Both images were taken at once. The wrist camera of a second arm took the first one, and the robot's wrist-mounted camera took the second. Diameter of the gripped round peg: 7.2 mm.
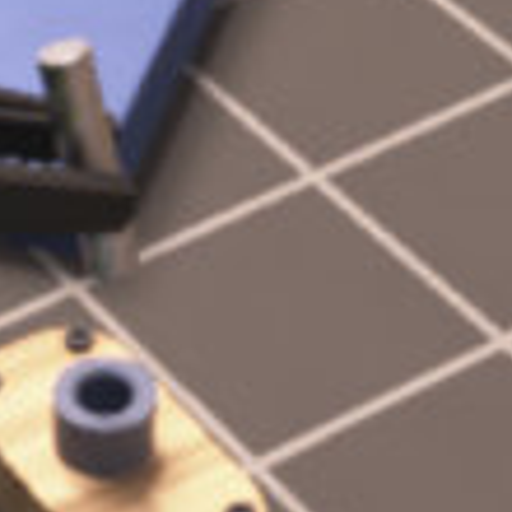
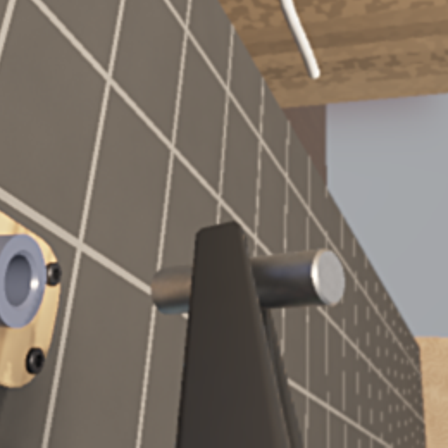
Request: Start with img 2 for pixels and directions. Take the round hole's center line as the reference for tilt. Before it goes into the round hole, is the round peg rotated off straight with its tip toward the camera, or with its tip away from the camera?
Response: It's rotated with its tip away from the camera.
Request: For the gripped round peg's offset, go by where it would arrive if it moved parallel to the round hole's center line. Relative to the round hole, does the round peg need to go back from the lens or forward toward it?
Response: Forward toward the lens, 3 mm.
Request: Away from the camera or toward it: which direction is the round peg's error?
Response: Away from the camera.
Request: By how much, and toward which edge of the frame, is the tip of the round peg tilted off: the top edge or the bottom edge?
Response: 3.9° toward the bottom edge
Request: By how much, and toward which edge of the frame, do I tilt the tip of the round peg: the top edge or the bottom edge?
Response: 3.9° toward the top edge
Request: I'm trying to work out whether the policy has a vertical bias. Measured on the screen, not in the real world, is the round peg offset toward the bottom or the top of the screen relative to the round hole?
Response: Bottom
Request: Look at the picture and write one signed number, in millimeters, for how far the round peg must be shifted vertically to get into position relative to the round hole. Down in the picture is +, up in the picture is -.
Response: -1 mm
